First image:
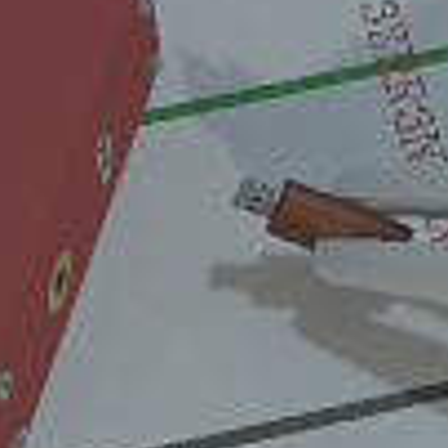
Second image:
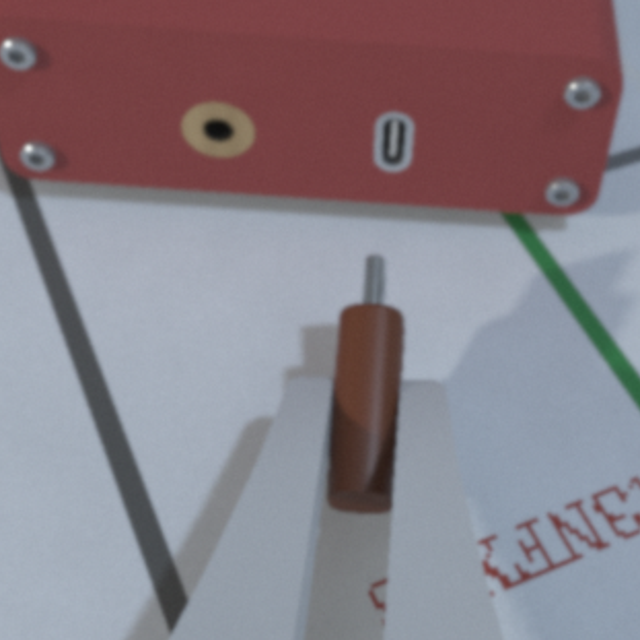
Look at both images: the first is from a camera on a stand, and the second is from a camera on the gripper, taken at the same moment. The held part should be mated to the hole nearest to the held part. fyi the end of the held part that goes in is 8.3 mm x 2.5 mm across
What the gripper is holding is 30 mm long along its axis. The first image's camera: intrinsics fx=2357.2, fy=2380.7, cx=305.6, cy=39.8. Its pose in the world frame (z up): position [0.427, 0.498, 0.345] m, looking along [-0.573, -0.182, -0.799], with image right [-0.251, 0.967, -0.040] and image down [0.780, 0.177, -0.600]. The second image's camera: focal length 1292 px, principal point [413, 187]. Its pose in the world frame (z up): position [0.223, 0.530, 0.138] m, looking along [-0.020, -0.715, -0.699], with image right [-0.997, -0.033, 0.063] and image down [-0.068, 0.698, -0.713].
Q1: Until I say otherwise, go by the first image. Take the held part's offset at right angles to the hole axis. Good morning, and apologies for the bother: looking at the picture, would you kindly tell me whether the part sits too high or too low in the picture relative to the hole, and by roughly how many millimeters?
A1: Too low, by 1.0 mm
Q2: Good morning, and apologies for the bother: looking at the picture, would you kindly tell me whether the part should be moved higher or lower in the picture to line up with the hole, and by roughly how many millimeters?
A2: Higher, by 1.0 mm
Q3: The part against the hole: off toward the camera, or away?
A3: toward the camera
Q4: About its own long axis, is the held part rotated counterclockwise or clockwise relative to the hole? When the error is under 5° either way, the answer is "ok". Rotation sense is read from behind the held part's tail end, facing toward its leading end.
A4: ok
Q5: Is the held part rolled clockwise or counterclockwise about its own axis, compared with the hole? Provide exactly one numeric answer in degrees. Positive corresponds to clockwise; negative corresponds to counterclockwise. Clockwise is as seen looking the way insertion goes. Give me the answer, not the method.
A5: -3
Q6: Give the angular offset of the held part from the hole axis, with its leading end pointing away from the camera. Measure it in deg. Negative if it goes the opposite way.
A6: -16
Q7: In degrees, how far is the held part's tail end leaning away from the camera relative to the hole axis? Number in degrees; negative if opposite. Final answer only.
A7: 16
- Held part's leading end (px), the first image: [237, 190]
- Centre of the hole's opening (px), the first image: [104, 158]
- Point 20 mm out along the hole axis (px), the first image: [218, 181]
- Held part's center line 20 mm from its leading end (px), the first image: [348, 233]
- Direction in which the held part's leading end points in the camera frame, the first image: [-0.93, -0.36, -0.08]
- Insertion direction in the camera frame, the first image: [-0.97, -0.18, 0.18]
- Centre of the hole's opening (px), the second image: [393, 142]
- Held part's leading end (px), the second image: [376, 267]
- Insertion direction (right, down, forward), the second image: [0.03, -0.70, 0.72]
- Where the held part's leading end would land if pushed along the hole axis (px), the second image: [385, 141]
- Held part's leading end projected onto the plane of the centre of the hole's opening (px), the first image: [102, 164]
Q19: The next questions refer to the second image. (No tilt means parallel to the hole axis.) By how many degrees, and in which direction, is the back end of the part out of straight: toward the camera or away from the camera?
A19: 18°, away from the camera
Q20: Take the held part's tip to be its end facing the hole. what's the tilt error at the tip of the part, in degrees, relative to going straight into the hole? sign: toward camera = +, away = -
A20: +18°
